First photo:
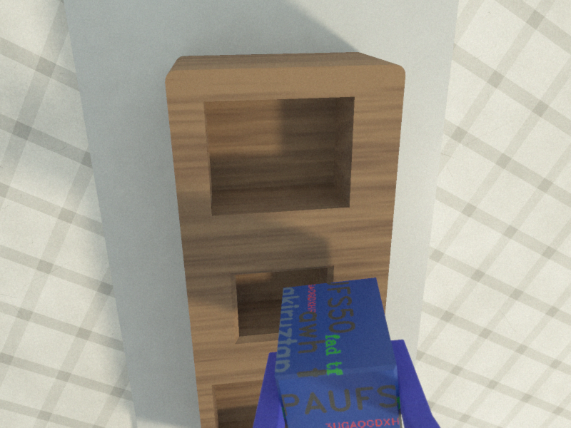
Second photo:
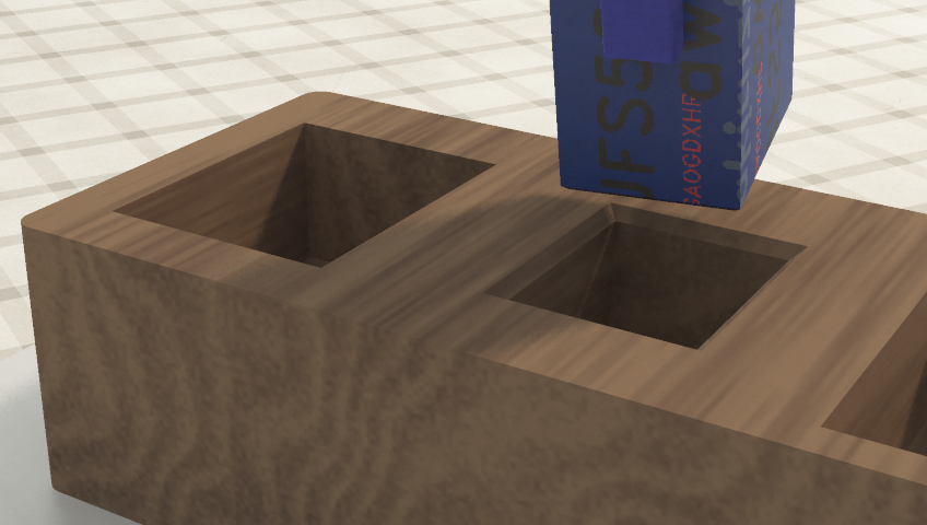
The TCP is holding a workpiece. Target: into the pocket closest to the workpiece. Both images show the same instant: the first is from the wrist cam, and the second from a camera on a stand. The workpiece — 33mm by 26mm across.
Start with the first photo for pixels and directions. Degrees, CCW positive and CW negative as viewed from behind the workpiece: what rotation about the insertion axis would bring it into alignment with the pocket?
-8.7°
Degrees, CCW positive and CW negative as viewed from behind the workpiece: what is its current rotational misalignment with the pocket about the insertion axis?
8.7°
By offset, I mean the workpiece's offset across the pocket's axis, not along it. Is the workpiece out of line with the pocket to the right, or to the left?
right
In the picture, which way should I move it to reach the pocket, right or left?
left
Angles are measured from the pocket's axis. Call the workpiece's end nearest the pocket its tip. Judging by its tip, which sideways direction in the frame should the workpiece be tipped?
Left
